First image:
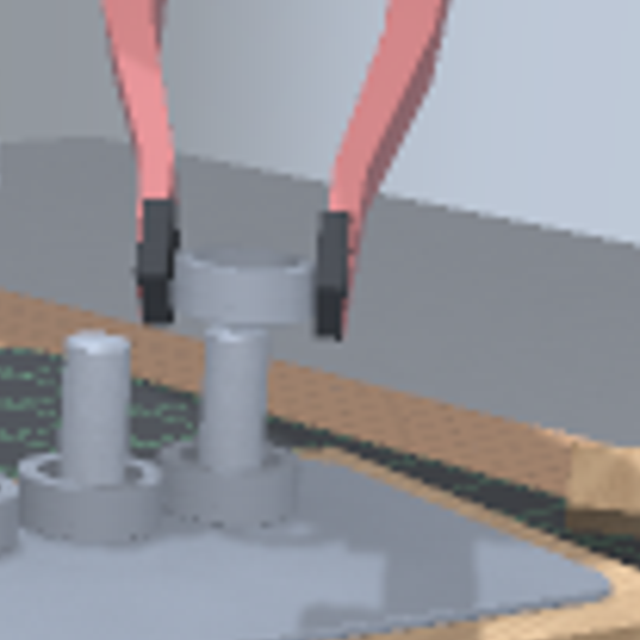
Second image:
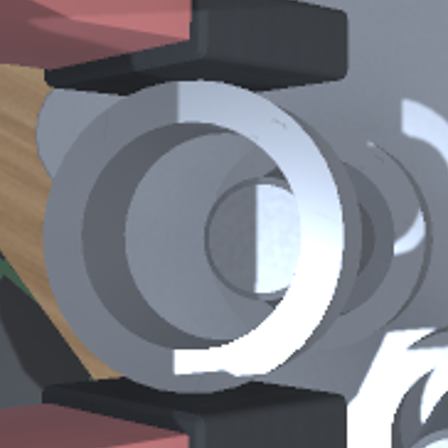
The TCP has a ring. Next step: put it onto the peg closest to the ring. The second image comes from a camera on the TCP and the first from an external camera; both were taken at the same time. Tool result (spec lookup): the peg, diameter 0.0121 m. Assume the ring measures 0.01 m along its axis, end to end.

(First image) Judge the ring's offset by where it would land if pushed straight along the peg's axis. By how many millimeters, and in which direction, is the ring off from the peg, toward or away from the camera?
2.9 mm away from the camera
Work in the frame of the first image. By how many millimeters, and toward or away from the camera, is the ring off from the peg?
2.9 mm away from the camera.
